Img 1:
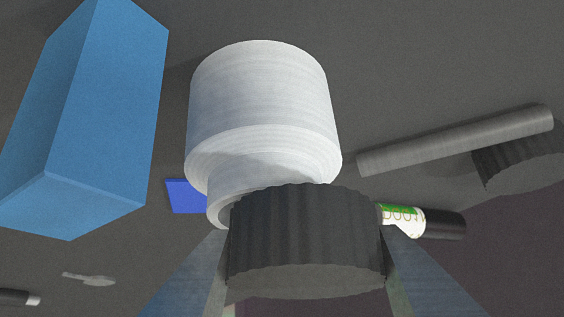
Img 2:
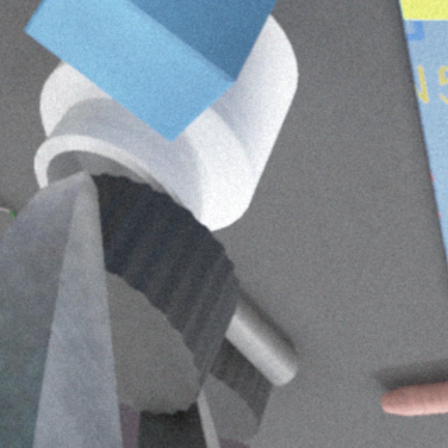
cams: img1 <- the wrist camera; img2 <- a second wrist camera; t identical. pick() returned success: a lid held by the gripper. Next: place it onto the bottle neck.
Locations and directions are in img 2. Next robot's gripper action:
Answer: Tilt the lid's back end 3 degrees right and 3 degrees farther from the camera, pivoting on its leading end. Move the lid 11.0 mm left and 4.0 mm closer to the camera. Then guide it straight on.
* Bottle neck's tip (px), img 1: x=266, y=215
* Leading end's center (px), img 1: x=302, y=215
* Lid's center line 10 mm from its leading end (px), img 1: x=303, y=249
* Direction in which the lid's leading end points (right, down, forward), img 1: [-0.01, -0.85, 0.52]
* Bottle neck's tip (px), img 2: x=108, y=203
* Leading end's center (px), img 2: x=143, y=252
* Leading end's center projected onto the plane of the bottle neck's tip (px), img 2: x=149, y=240
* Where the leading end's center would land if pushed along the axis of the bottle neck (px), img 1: x=301, y=206

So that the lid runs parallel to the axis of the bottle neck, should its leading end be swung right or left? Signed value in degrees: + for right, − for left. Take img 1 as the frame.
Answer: -4

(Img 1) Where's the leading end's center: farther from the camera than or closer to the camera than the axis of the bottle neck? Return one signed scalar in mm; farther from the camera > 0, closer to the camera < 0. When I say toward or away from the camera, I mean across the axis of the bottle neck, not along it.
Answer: -4.9
